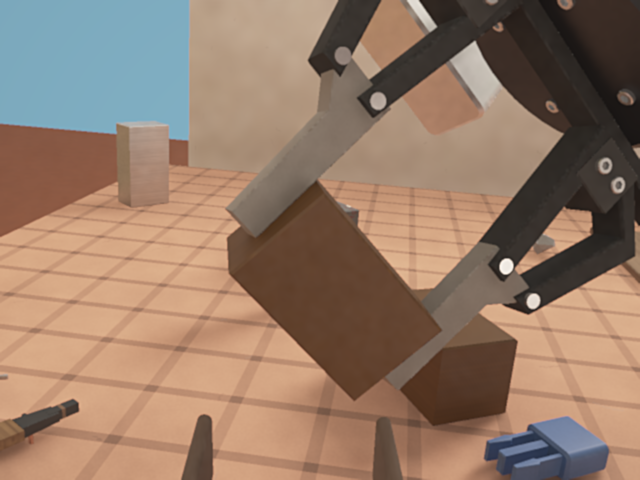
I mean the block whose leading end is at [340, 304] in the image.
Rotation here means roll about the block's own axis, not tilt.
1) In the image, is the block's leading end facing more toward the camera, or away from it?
Toward
